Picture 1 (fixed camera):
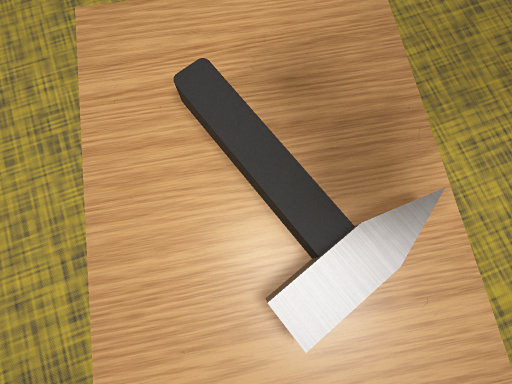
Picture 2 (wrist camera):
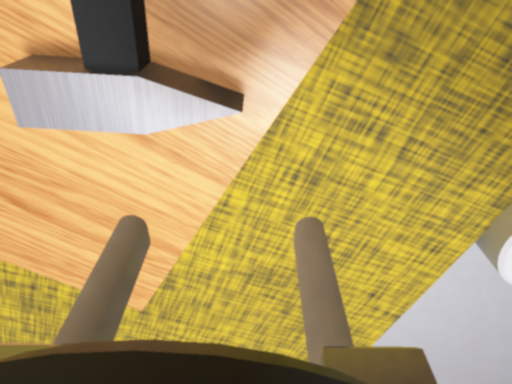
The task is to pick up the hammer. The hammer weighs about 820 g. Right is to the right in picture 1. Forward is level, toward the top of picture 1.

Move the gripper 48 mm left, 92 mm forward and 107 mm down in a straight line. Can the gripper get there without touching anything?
Yes
